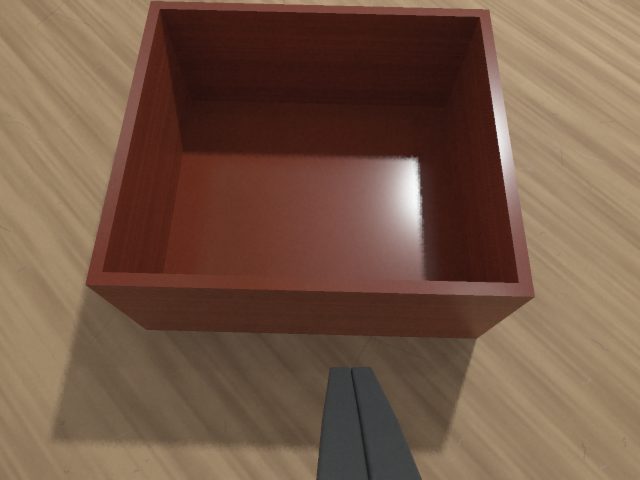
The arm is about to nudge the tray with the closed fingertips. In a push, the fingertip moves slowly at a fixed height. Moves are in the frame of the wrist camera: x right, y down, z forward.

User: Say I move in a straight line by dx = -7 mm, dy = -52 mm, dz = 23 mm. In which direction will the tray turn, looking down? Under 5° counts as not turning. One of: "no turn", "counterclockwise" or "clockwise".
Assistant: no turn

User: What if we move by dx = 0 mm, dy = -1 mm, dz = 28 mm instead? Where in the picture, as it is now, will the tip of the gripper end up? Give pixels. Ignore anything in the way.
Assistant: (344, 359)

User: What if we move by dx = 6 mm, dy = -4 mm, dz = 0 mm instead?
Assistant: (370, 370)

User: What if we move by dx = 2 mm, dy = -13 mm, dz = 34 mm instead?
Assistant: (349, 320)

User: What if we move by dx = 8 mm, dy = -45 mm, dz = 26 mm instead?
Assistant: (369, 229)

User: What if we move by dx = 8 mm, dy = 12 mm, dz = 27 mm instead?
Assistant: (367, 398)

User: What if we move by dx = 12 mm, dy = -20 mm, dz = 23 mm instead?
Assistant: (380, 305)

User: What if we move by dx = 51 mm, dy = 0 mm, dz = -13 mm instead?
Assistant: (548, 400)
